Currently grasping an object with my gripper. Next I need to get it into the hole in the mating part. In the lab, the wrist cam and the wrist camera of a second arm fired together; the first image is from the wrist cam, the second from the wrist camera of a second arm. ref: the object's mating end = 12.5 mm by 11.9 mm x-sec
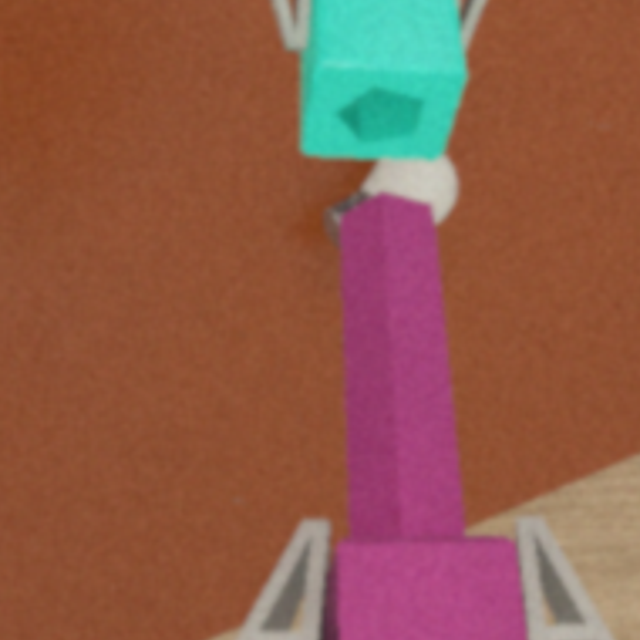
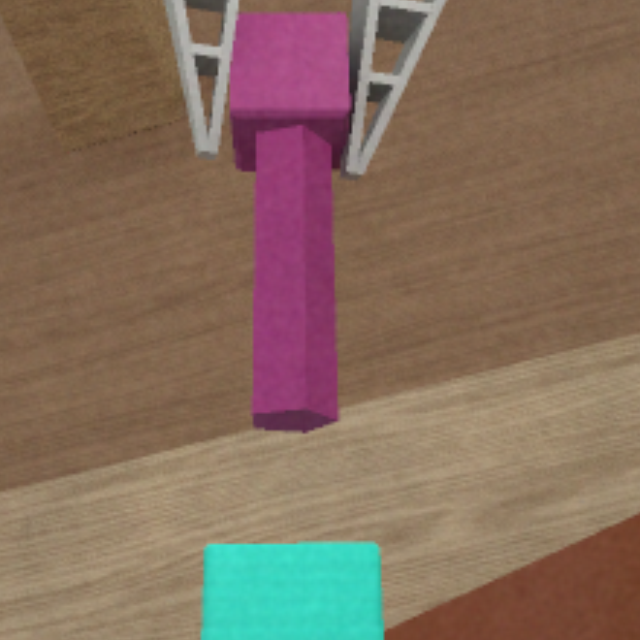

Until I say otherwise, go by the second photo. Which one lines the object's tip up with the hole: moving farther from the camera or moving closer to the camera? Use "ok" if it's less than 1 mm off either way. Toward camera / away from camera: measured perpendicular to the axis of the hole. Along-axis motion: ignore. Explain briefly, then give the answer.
The second photo: tip at (291, 421), hole at (292, 555)
The first photo: tip at (388, 218), hole at (382, 115)
Let g be the gap along the axis, d the offset away from the second photo's camera, and s the offset to the right in the second photo
s ≈ 0.0 mm
In the second photo it looks 17.6 mm out along the axis: 0.99 g - 0.14 d = 17.6
In the first photo it looks 13.8 mm out along the axis: 0.77 g + 0.62 d - 0.12 s = 13.8
Solving: g = 17.8 mm, d = 0.2 mm
=> ok
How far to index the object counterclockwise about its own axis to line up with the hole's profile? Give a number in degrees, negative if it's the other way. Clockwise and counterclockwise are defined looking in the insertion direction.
0
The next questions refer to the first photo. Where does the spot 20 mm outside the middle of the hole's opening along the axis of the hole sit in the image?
(389, 232)
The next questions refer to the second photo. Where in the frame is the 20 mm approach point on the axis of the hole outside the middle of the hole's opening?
(291, 405)
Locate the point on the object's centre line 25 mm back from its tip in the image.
(290, 257)
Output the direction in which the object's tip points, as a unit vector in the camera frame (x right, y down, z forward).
[0.01, 0.89, -0.46]
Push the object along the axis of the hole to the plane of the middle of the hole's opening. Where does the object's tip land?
(292, 555)
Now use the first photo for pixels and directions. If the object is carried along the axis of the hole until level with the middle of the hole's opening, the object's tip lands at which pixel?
(381, 116)
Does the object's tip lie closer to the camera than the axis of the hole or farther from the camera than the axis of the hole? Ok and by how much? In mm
0.1 mm farther
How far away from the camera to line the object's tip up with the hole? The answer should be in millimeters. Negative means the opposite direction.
-0.1
